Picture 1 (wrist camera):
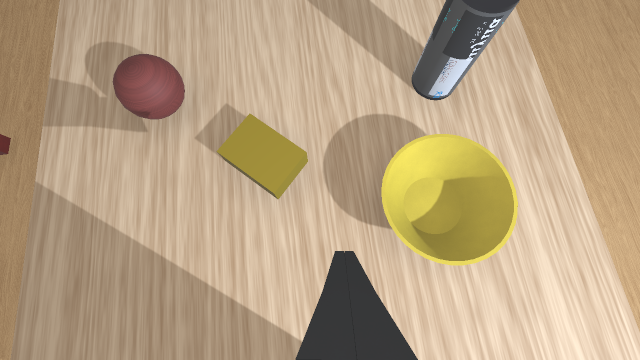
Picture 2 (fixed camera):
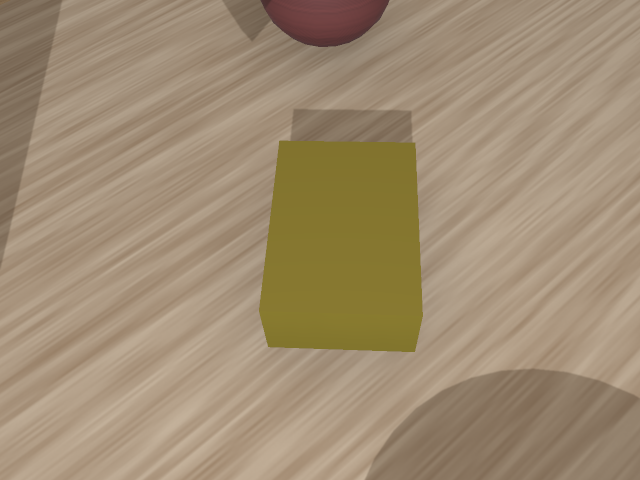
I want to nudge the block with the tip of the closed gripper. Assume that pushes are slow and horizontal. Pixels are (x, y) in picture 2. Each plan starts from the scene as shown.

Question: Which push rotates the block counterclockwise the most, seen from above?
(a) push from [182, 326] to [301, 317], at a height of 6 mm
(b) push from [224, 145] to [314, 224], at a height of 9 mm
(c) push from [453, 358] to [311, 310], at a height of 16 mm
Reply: (a)
